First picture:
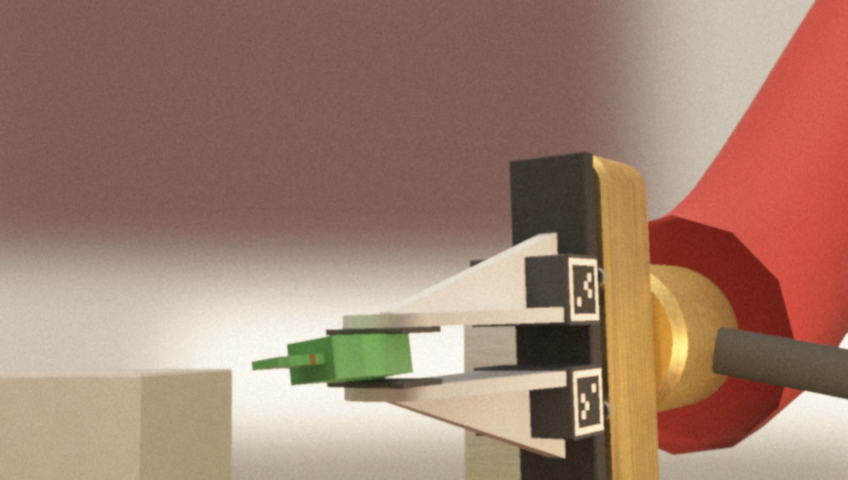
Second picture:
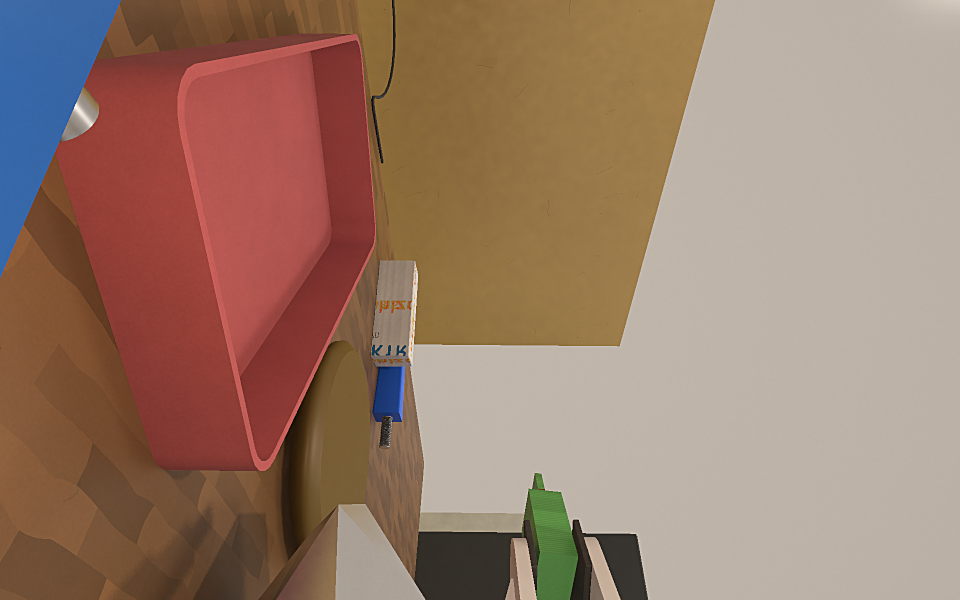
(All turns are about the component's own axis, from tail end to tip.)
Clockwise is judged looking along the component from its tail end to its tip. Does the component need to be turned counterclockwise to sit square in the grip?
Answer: Yes
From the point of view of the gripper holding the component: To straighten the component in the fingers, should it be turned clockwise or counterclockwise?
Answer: Counterclockwise
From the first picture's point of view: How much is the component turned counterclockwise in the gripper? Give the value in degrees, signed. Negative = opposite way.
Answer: 7
